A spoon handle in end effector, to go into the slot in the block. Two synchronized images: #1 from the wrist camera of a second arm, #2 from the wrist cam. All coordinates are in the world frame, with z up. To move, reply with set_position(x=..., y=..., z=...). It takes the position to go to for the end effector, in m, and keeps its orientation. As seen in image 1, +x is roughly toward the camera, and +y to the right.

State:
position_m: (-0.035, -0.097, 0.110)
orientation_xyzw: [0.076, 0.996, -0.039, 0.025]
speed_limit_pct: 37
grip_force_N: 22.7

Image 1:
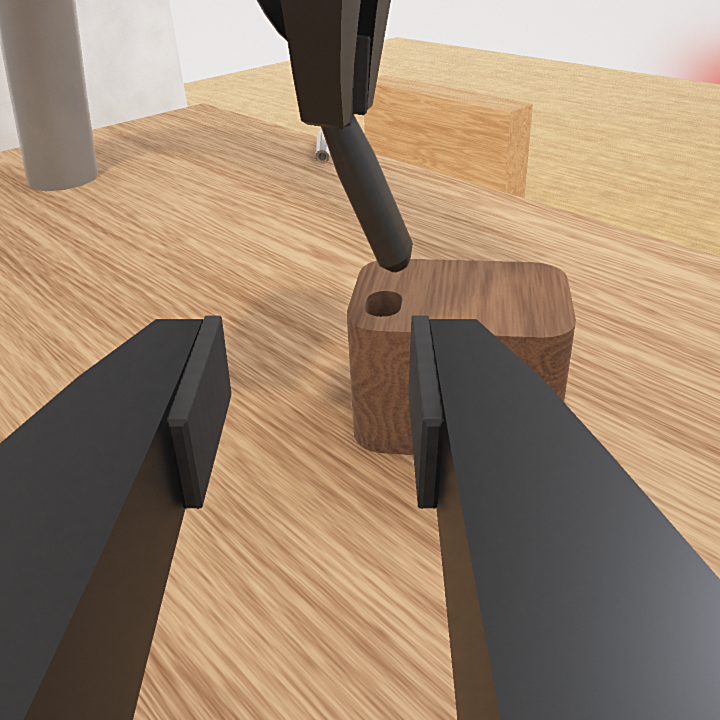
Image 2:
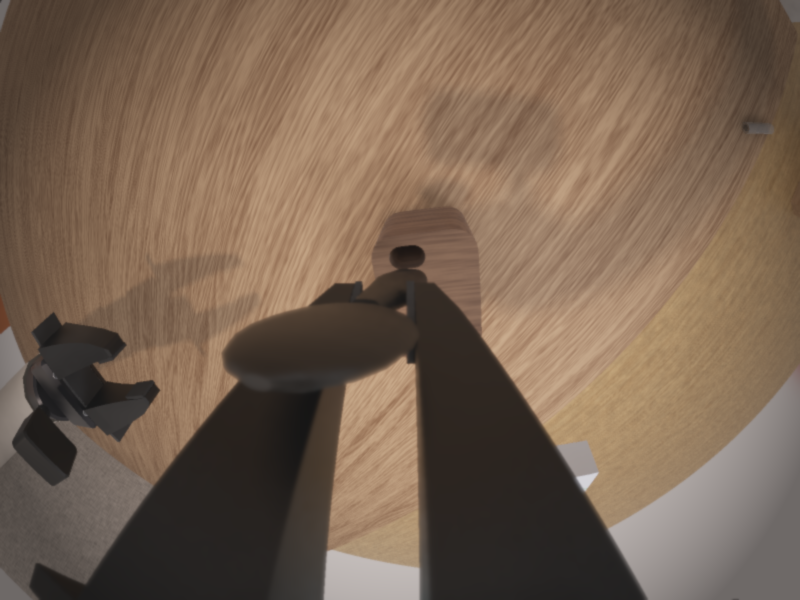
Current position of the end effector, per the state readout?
(-0.035, -0.097, 0.110)
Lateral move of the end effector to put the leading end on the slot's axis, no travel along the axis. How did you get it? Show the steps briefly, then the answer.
Now at (-0.035, -0.097, 0.110)
Move by (0.001, -0.006, 0.000)
x: -0.035 + 0.001 = -0.034
y: -0.097 - 0.006 = -0.103
z: 0.110 + 0.000 = 0.110
Answer: set_position(x=-0.034, y=-0.103, z=0.110)
